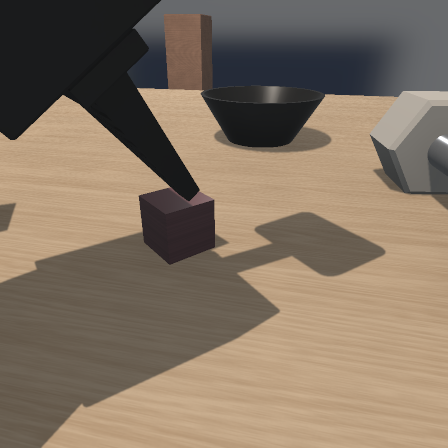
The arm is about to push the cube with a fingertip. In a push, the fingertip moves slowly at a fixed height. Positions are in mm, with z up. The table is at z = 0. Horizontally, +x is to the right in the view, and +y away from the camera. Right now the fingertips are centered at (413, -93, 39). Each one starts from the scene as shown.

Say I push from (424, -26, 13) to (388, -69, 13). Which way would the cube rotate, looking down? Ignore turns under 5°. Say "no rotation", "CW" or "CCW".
CCW

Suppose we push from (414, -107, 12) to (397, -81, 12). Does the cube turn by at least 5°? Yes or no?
Yes

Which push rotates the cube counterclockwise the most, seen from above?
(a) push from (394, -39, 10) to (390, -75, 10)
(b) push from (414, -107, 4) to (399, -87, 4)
(a)

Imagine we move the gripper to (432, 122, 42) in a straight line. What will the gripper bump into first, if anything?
The bowl

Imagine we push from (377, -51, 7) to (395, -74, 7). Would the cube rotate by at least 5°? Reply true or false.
true
